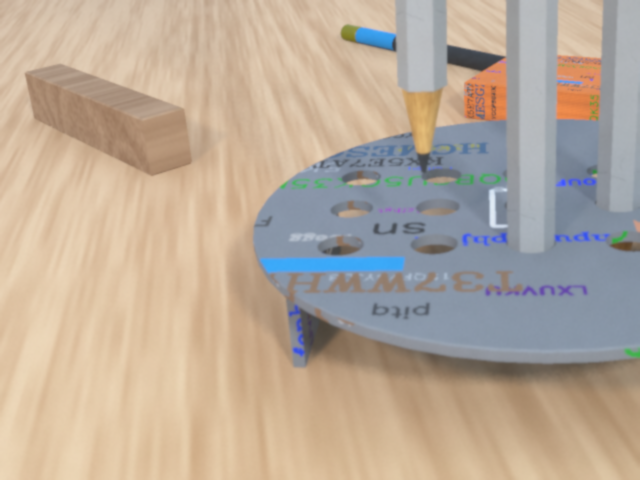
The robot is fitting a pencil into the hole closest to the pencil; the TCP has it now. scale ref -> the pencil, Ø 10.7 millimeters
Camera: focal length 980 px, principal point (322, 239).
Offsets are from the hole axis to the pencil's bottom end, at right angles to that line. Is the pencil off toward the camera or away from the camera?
toward the camera
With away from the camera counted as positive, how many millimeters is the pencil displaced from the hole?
-3.6 mm
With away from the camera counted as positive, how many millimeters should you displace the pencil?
3.6 mm
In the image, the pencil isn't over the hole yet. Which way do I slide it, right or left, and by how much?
Right, 1.7 mm
